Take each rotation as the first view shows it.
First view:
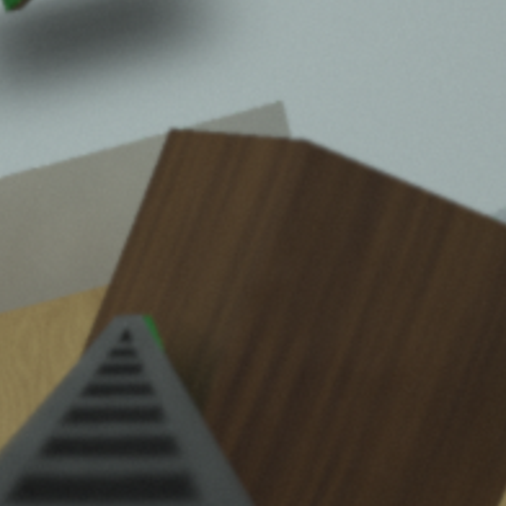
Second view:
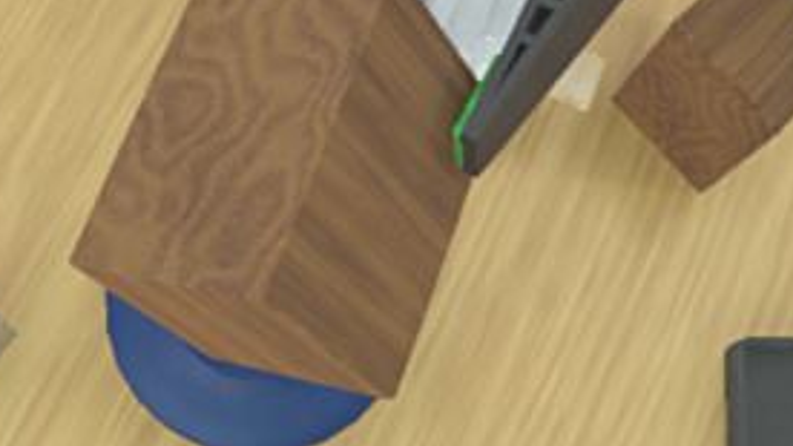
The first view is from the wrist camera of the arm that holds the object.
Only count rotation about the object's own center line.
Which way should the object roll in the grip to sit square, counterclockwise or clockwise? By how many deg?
21.6° counterclockwise
